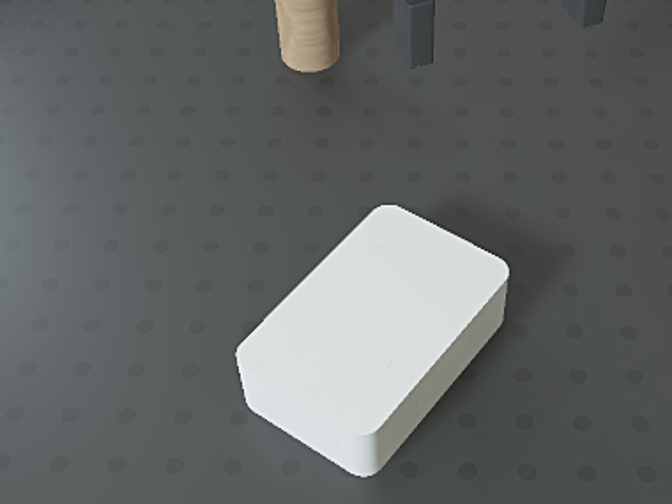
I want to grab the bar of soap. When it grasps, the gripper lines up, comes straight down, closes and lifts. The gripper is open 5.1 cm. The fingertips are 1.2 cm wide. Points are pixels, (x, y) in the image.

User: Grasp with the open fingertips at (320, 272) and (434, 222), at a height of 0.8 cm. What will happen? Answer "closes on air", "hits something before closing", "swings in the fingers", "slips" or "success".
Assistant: slips
